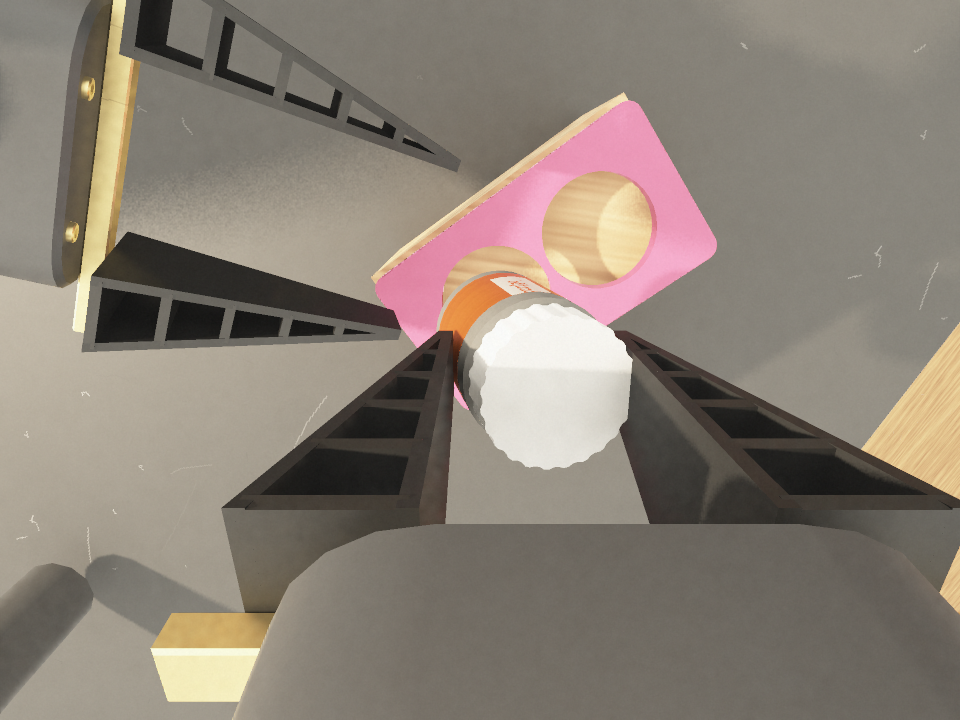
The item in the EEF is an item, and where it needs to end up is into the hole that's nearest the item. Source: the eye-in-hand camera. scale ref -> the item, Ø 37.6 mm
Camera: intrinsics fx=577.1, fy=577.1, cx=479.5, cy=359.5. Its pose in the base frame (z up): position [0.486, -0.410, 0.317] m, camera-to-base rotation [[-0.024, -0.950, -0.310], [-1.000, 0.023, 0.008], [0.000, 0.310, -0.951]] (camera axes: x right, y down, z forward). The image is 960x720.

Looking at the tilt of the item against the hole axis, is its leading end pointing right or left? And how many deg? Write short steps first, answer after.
Leading end at (495, 330)
50 mm back along its center line: (549, 384)
If it were straight, that would be at (501, 388)
The difference has a component of 48.8 px right
At about 4.41 px/mm, that's 48.8 / 4.41 = 11.1 mm
Its back end leans asin(11.1 / 50) = 13° that way, so its leading end points left
Answer: left, 13°
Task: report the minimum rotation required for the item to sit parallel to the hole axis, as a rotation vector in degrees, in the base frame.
[-13, 0, 0]
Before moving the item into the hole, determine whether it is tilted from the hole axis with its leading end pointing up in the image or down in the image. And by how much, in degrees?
0°
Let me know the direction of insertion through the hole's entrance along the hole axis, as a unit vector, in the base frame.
[0.00, 0.00, -1.00]
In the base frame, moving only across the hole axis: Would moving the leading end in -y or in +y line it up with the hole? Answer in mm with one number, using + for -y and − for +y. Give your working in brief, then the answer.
Move right ≈ 1.7 mm, along [-0.02, -1.00, 0.00]
Move down in the image ≈ 0.0 mm, along [-1.00, 0.02, 0.00]
y: 1.7 × -1.0 + 0.0 × 0.02 = -1.7 mm
Answer: +1.7
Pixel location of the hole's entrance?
(497, 301)
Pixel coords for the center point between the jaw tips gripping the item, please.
(531, 360)
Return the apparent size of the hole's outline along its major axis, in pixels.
111 px
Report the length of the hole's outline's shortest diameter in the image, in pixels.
108 px
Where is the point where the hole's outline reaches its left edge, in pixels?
(441, 301)
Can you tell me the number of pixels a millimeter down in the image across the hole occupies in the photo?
2.6
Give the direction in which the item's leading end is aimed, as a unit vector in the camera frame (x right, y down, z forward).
[-0.22, -0.30, 0.93]
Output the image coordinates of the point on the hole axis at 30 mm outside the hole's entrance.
(499, 321)
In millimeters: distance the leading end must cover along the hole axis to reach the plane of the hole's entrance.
Can't tell exactly when looking along the axis: about 22 to 45 mm. A look from the side would help.
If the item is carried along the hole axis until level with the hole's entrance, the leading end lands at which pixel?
(492, 301)
